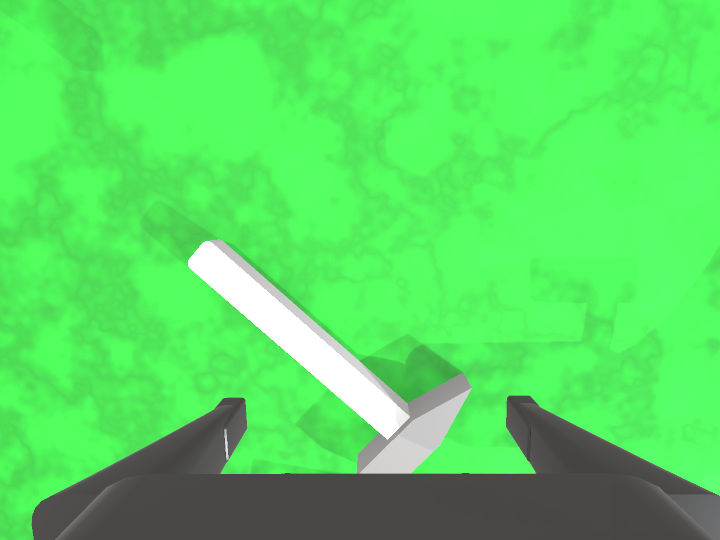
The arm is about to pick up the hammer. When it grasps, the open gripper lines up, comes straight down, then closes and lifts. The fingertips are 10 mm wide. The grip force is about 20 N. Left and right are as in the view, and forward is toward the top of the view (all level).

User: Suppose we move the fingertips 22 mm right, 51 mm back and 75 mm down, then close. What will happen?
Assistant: It's held firmly, and lifts cleanly.

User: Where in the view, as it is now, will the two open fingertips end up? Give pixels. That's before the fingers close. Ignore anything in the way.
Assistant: [330, 432] and [494, 431]
